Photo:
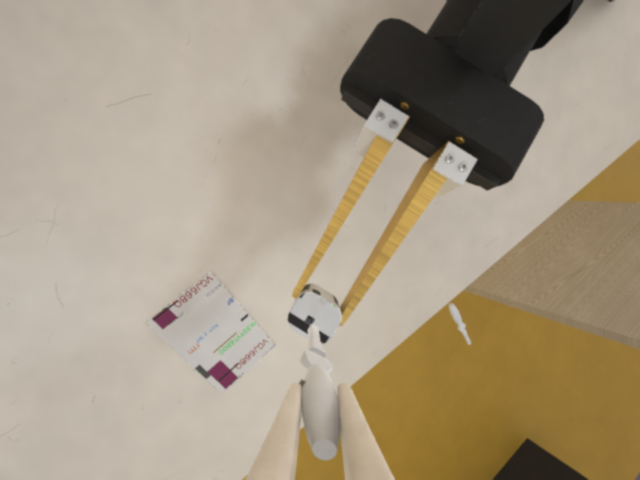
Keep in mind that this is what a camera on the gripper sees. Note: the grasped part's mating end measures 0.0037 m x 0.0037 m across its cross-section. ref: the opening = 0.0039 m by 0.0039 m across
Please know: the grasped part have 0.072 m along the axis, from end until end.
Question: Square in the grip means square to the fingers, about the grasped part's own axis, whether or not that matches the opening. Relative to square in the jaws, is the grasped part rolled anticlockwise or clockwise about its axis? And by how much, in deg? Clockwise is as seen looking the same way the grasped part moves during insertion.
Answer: Unclear from this view: probably between 49° clockwise and 19° clockwise. I'd look again from closer, or from another side.

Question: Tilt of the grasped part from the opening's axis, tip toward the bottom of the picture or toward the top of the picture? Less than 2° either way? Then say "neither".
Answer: up

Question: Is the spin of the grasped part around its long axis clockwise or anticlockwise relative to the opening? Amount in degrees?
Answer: Hard to tell from this view: probably between 13° clockwise and 17° anticlockwise. I'd look again from closer, or from another side.

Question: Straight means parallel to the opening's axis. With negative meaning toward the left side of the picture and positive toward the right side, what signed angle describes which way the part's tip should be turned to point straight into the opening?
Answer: +3°

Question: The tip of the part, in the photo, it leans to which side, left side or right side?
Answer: left

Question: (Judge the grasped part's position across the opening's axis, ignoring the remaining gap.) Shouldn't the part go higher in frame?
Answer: Yes
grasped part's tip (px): [313, 328]
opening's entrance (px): [309, 320]
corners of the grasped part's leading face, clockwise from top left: [311, 323], [318, 327], [314, 334], [307, 330]
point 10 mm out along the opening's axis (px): [309, 326]
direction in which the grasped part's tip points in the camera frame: [-0.06, -0.09, 0.99]

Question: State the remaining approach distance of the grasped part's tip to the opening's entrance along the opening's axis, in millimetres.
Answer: Unclear when looking along the axis: about 0 to 17 mm. A look from the side would settle it.
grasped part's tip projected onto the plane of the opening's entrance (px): [313, 322]
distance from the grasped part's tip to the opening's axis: 2 mm
